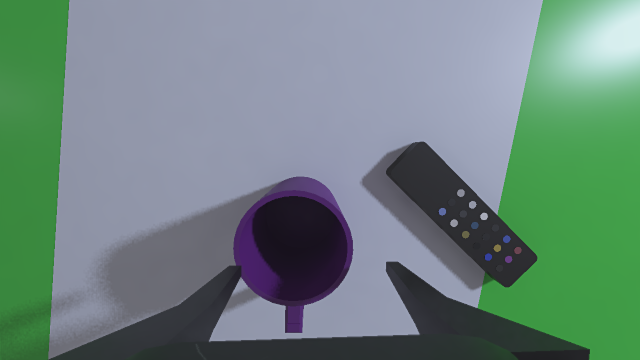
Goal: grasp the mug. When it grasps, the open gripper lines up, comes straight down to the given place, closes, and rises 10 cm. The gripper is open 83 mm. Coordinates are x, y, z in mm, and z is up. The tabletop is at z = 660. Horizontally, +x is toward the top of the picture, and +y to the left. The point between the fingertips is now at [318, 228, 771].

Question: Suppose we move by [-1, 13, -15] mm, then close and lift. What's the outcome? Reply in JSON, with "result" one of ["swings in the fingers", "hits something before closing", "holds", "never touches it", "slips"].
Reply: {"result": "holds"}
